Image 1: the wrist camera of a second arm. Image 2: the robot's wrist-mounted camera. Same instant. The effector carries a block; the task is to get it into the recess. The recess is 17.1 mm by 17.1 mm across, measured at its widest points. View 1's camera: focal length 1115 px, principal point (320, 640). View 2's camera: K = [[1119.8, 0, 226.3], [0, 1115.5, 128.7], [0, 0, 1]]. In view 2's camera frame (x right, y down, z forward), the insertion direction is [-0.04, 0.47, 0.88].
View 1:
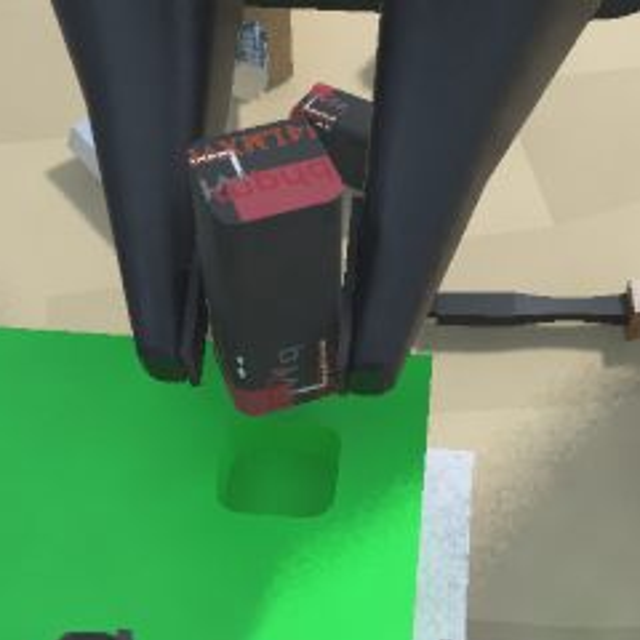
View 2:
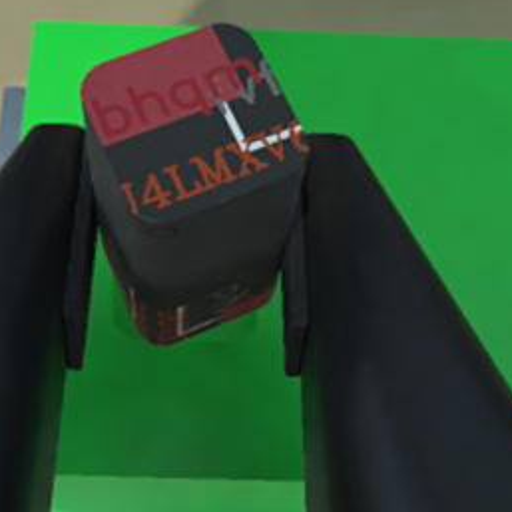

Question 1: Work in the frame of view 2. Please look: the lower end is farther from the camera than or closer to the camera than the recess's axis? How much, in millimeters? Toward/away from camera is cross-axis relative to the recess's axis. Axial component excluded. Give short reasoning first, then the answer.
View 2: lower end at (188, 262), recess at (186, 269)
View 1: lower end at (277, 366), recess at (279, 467)
Let g be the gap along the axis, d the offset away from view 2's camera, and s the offset to the right in view 2
s ≈ 0.1 mm
In view 2 it looks 0.8 mm out along the axis: 0.36 g + 0.93 d = 0.8
In view 1 it looks 13.4 mm out along the axis: 0.62 g - 0.77 d + 0.14 s = 13.4
Solving: g = 15.3 mm, d = -5.1 mm
Final answer: closer, 5.1 mm

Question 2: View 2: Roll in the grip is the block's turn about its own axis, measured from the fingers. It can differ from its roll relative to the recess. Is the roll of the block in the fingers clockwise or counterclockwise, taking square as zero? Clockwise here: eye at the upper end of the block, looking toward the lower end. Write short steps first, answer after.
Across its lower end, its midline runs from (119, 289) to (254, 235)
Square in the fingers, that would run from (114, 259) to (261, 264)
So it's rolled about 25° counterclockwise
Final answer: counterclockwise

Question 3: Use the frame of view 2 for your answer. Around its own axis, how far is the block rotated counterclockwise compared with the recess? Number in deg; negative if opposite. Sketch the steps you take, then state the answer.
Across its lower end, its midline runs from (119, 289) to (254, 235)
Matched to the recess, that would run from (114, 259) to (261, 264)
So it's rolled about 25° counterclockwise
Final answer: +25

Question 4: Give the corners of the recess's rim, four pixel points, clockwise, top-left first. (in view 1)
(228, 417), (343, 425), (332, 519), (211, 510)

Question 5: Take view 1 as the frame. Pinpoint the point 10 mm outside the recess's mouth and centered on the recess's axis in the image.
(275, 421)

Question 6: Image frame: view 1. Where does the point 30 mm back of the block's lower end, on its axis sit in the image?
(264, 175)

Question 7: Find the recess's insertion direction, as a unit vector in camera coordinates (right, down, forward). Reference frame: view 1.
[0.01, 0.49, 0.87]

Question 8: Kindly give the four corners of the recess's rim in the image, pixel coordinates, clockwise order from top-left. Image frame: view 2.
(117, 200), (260, 205), (259, 343), (107, 338)

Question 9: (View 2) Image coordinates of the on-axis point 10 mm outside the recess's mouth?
(187, 236)

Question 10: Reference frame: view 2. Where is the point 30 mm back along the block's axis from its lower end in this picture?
(193, 122)

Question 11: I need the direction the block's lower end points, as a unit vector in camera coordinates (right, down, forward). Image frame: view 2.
[-0.04, 0.47, 0.88]

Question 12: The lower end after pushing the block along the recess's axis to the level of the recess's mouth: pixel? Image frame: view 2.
(186, 310)

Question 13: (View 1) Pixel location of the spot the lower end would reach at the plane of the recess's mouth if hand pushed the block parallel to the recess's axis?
(282, 439)
